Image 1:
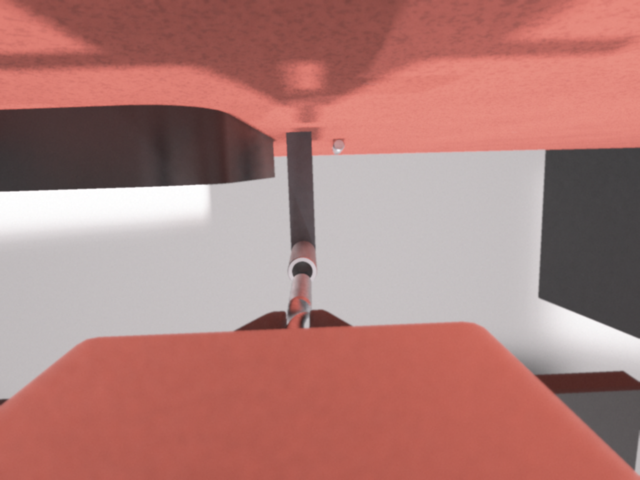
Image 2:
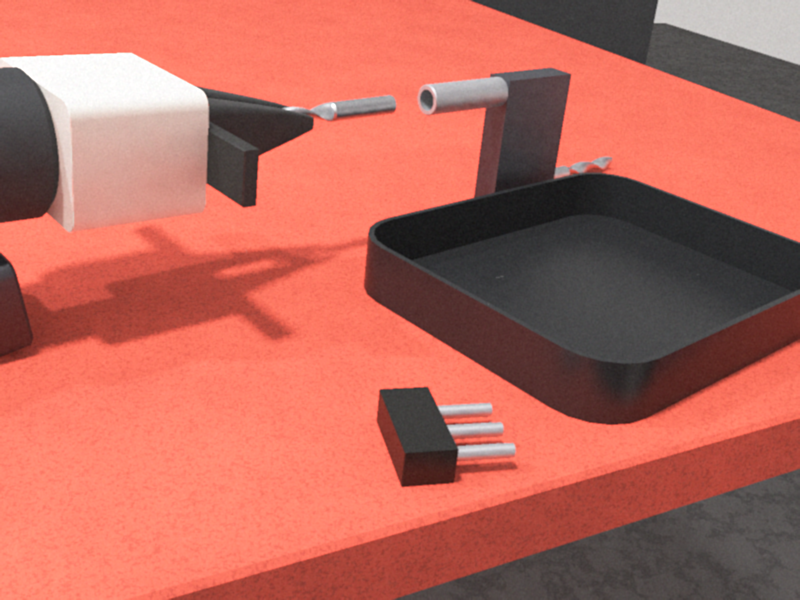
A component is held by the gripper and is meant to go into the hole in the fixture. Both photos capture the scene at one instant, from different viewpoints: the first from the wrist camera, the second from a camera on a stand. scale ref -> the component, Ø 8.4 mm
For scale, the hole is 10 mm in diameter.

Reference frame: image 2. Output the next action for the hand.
It's lined up and straight, so slide it straight in.
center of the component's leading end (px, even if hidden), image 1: (301, 282)
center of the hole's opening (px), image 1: (302, 271)
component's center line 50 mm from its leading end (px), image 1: (298, 324)
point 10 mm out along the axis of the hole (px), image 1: (302, 276)
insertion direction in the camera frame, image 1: [-0.03, -0.16, 0.99]
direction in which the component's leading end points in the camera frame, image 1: [-0.03, -0.15, 0.99]
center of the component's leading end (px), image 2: (392, 104)
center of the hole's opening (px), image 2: (426, 100)
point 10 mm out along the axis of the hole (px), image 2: (410, 102)
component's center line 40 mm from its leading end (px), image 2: (319, 113)
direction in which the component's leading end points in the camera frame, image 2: [0.77, -0.22, 0.60]
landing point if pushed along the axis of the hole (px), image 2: (426, 100)
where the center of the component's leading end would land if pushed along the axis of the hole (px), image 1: (302, 271)
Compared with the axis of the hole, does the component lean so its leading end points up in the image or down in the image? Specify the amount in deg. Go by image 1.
0°
